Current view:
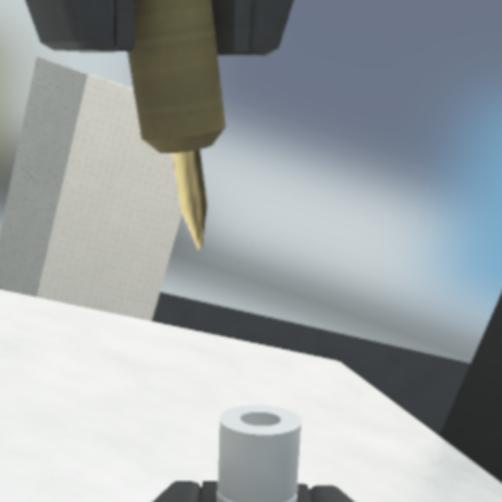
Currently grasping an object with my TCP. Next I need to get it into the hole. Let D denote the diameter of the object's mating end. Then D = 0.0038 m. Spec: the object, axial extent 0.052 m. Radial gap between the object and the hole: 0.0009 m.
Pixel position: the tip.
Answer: (200, 248)
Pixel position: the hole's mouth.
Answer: (260, 418)
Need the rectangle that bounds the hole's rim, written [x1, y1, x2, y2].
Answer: [239, 411, 281, 426]
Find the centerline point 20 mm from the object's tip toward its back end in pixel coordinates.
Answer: (178, 94)
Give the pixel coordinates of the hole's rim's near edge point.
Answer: (261, 426)
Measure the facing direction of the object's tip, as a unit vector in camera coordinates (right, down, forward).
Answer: [0.12, 0.87, 0.47]
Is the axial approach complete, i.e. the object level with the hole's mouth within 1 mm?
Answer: no
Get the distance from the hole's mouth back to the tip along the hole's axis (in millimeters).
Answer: 19.9
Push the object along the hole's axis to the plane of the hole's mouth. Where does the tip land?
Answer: (198, 383)
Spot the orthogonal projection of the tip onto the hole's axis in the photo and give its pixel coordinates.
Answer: (267, 271)
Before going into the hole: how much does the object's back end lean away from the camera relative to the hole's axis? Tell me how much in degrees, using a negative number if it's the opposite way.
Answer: -3
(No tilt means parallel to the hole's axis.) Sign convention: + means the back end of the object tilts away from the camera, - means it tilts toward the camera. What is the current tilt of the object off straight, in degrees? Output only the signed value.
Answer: -3
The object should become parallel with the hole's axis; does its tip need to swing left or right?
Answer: left
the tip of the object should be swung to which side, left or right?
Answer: left
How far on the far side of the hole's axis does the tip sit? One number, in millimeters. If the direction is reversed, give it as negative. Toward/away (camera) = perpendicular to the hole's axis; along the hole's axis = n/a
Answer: 14.2
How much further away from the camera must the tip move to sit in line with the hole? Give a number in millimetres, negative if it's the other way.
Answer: -14.2
